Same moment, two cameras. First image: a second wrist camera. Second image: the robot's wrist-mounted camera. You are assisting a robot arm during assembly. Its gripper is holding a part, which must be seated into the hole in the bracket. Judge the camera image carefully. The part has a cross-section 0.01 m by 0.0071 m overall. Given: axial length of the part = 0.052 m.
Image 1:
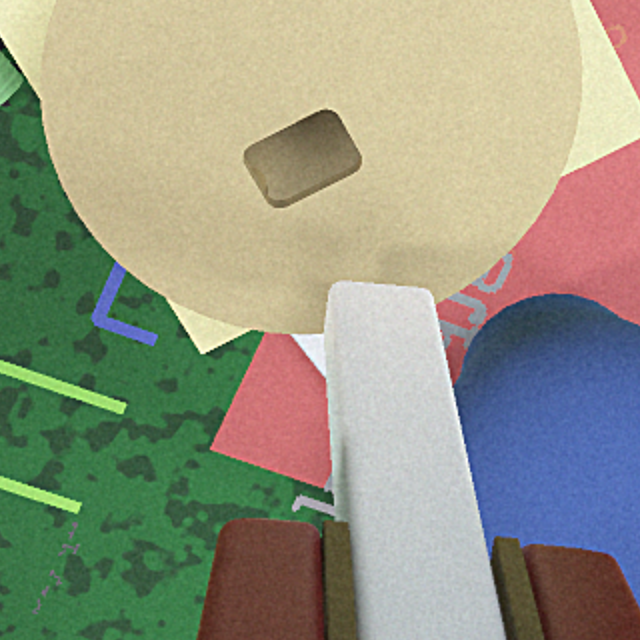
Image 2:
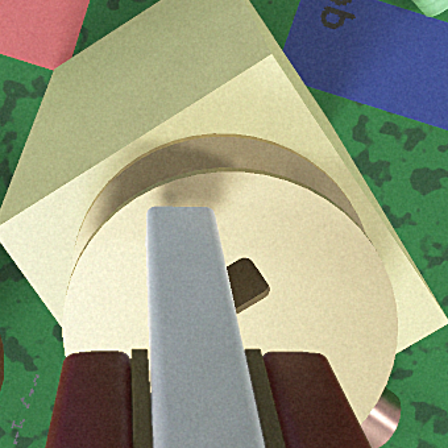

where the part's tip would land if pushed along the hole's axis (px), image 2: (179, 211)
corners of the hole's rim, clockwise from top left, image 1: (237, 152), (332, 103), (367, 166), (273, 213)
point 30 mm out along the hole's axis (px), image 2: (254, 418)

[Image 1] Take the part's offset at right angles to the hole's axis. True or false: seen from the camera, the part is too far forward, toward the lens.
False
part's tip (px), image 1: (378, 317)

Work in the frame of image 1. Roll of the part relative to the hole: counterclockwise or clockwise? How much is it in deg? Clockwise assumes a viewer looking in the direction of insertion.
clockwise, 34°

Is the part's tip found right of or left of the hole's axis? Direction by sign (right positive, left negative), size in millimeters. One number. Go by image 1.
5.1

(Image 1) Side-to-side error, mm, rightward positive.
5.1 mm
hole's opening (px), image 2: (232, 290)
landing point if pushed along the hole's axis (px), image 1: (372, 283)
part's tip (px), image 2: (180, 229)

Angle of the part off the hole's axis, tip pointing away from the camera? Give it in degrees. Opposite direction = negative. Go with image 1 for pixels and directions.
0
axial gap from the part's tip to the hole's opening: 6.3 mm
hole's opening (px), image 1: (302, 159)
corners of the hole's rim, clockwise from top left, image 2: (190, 288), (247, 253), (273, 292), (217, 326)
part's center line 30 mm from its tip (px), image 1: (408, 538)

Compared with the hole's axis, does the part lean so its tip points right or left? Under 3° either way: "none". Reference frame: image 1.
none
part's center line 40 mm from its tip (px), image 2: (201, 406)
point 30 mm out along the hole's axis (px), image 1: (319, 329)
